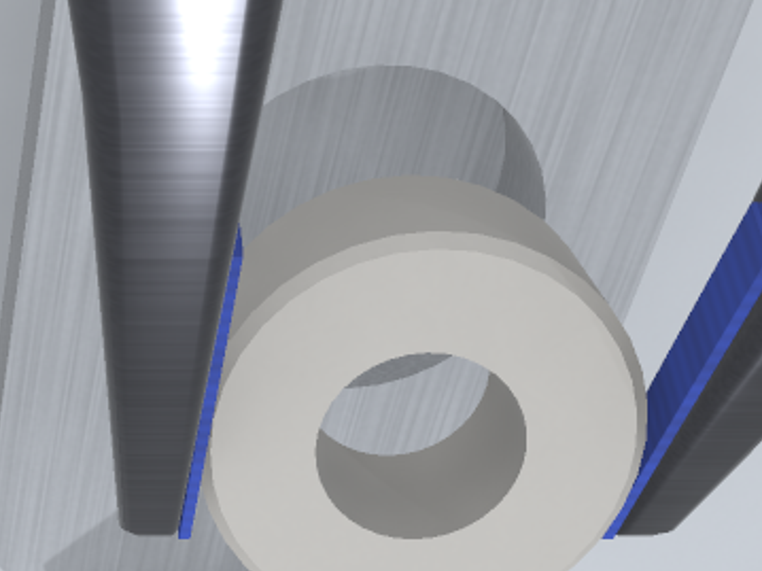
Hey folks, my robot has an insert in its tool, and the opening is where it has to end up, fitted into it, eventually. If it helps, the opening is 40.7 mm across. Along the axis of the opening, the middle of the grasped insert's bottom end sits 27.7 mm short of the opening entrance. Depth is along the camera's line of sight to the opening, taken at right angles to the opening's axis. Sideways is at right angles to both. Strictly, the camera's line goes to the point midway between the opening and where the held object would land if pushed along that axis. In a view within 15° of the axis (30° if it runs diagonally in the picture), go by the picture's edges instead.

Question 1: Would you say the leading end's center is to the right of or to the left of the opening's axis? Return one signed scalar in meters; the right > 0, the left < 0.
-0.0016

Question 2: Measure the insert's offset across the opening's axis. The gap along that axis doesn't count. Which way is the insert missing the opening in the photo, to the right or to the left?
It's missing it to the left.

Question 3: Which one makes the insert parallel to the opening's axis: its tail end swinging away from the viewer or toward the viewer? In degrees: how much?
11 degrees away

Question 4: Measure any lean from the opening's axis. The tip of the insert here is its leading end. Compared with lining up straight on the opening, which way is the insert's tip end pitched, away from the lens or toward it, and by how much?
Away from the lens, 11°
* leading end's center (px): (394, 371)
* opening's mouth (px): (362, 237)
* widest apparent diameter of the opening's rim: 373 px
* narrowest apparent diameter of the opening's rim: 310 px
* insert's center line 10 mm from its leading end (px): (408, 413)
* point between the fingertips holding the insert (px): (391, 516)
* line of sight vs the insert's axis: 25 degrees
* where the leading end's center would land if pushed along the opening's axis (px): (346, 237)
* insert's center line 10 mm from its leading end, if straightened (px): (414, 428)
